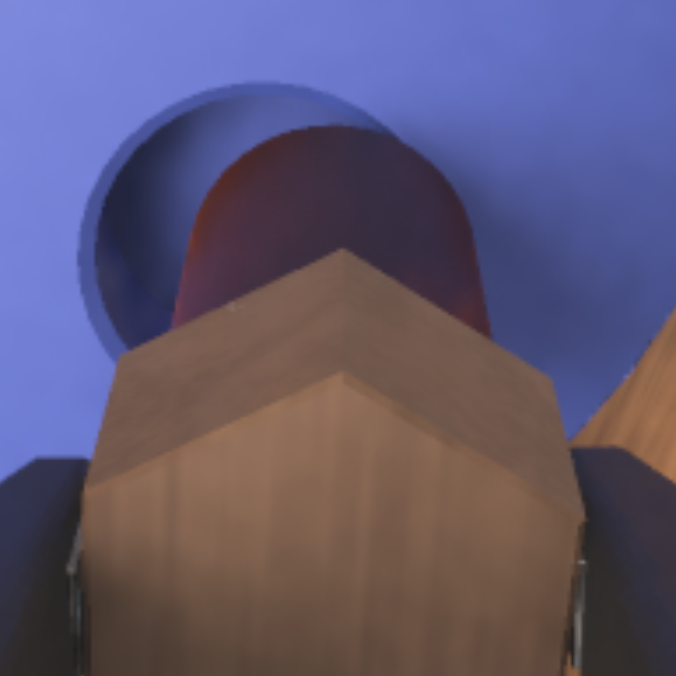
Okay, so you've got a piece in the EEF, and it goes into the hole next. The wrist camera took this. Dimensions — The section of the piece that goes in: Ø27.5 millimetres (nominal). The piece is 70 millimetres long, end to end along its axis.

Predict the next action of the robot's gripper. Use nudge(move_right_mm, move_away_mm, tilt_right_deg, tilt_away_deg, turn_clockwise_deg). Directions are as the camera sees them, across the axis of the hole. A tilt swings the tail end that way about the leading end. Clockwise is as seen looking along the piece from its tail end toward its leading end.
nudge(-6.6, 0.2, 3, 0, 0)
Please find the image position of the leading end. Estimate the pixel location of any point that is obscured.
[332, 260]
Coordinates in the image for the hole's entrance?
[263, 265]
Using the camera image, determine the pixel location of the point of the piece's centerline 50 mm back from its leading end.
[328, 493]
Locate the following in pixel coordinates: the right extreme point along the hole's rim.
[431, 250]
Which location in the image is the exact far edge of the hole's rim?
[279, 419]
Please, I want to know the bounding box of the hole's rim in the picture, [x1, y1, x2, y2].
[95, 99, 431, 419]
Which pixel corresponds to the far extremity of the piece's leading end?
[341, 375]
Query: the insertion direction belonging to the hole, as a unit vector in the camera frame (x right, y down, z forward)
[-0.04, -0.46, 0.89]
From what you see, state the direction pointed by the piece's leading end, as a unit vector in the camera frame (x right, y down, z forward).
[0.01, -0.46, 0.89]
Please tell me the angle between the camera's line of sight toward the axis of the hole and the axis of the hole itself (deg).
20 degrees
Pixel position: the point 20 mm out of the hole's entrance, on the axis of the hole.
[267, 344]
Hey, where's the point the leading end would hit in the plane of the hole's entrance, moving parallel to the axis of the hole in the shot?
[331, 257]
